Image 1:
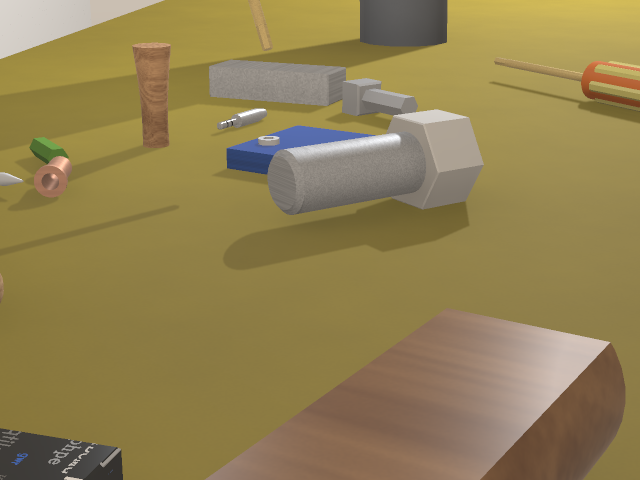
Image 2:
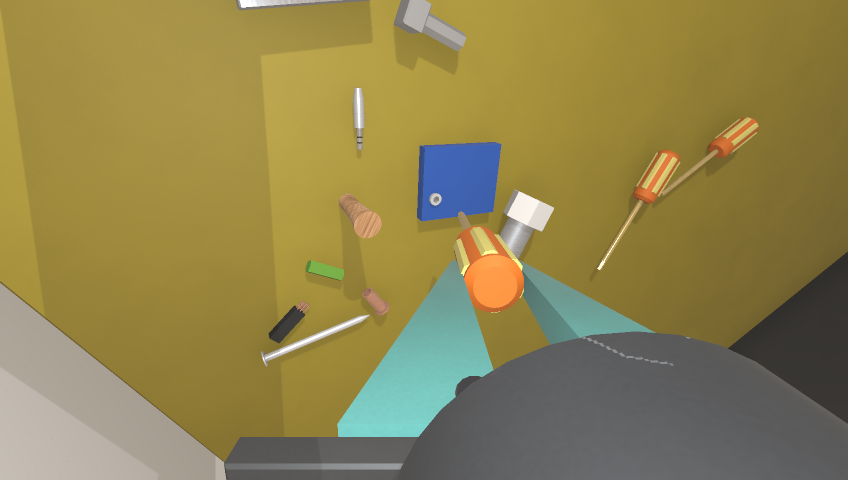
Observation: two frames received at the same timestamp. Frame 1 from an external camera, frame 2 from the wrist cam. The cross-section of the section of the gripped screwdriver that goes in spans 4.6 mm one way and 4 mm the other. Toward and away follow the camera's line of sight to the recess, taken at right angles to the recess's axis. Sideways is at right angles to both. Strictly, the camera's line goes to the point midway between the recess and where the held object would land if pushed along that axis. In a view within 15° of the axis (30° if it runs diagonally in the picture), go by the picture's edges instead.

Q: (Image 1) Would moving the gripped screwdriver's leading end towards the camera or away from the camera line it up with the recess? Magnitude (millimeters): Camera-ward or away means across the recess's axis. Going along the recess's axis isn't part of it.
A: Towards, 1.7 mm
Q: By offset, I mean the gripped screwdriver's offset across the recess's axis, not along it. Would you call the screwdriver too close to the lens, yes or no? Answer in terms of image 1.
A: No
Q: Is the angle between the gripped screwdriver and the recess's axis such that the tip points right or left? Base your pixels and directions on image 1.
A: Right
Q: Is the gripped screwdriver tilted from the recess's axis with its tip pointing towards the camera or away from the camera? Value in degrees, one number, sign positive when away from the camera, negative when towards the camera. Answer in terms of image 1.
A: -24
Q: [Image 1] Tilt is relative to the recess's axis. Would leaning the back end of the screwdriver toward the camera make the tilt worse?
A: No
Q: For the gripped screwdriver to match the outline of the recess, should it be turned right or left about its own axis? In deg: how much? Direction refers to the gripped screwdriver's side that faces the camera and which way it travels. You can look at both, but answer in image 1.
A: Hard to tell from this view: probably between 9° left and 33° right. I'd look again from closer, or from another side.
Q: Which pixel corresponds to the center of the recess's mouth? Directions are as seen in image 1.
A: (268, 138)
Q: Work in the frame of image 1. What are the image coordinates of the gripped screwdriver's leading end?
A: (268, 49)
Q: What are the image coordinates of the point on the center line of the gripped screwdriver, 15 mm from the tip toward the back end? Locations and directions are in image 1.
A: (257, 14)
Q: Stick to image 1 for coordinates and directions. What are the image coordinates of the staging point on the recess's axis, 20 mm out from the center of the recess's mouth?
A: (267, 90)
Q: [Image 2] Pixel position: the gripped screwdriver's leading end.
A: (460, 214)
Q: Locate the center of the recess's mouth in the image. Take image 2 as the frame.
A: (436, 199)
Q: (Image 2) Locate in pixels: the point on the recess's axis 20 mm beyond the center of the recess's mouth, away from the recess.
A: (449, 208)
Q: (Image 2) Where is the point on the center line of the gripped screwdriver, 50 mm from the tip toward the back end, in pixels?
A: (469, 232)
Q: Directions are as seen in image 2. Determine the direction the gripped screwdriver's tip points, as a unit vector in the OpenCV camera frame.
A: [0.00, -0.25, 0.97]
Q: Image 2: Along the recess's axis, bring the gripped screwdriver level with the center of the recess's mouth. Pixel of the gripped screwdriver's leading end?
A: (435, 197)
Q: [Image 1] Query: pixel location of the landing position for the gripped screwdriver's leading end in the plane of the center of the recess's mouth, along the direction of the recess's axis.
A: (269, 137)
